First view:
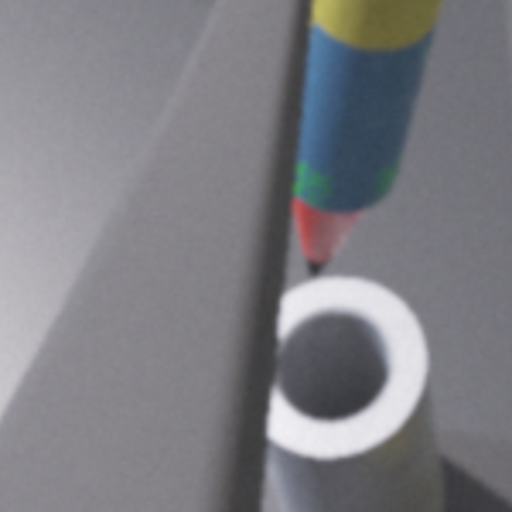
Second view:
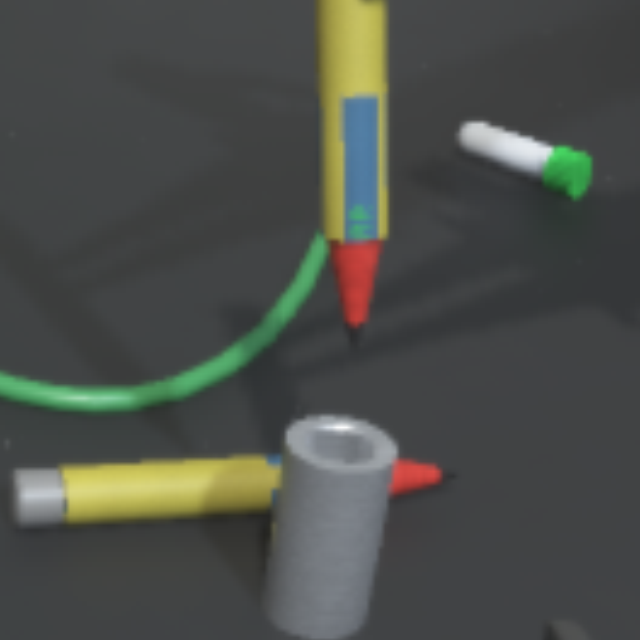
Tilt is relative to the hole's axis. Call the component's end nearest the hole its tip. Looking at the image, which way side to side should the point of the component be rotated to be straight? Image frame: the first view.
Right
